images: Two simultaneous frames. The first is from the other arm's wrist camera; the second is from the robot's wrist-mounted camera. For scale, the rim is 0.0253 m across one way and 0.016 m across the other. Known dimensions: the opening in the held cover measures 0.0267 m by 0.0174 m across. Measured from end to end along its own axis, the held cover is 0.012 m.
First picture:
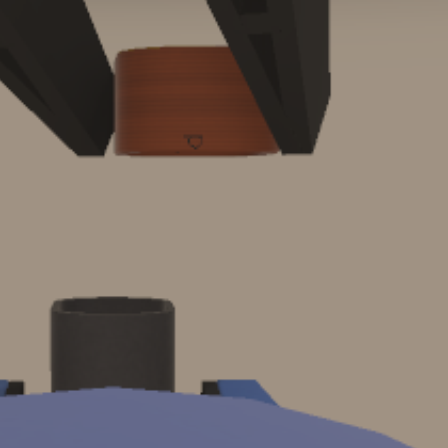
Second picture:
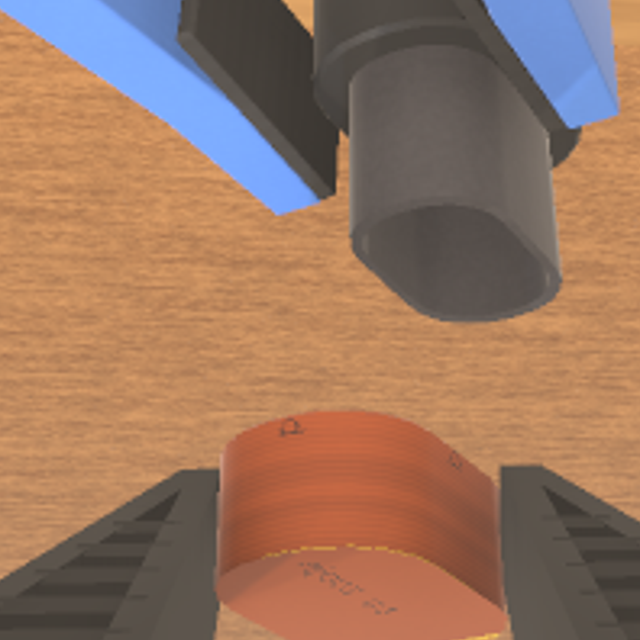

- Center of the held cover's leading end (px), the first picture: (194, 154)
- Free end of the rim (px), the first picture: (112, 305)
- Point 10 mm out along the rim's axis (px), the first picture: (112, 228)
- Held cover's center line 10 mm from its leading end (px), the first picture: (195, 74)
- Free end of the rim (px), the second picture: (457, 263)
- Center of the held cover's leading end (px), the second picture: (362, 476)
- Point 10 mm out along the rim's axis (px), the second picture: (462, 358)
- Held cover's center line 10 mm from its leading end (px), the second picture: (364, 584)
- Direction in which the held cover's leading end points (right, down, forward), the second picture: [-0.01, -0.78, 0.63]
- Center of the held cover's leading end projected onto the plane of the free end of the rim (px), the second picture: (360, 288)
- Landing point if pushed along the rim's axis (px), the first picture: (192, 305)
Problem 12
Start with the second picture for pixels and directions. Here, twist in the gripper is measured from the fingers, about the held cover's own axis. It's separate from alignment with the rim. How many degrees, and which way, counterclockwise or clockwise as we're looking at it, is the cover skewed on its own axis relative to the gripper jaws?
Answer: 30 degrees counterclockwise
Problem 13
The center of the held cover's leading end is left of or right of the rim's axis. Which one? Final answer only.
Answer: Left
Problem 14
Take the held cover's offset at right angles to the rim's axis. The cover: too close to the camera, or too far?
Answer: Too far
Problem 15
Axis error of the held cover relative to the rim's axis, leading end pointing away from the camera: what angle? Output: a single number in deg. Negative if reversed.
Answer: 0
